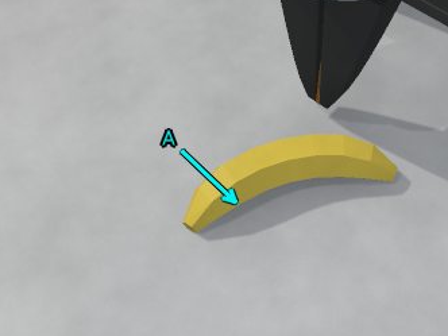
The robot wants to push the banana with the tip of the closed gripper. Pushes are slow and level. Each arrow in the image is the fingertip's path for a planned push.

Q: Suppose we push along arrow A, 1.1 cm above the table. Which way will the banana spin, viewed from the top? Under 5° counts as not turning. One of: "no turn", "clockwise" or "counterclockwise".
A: counterclockwise
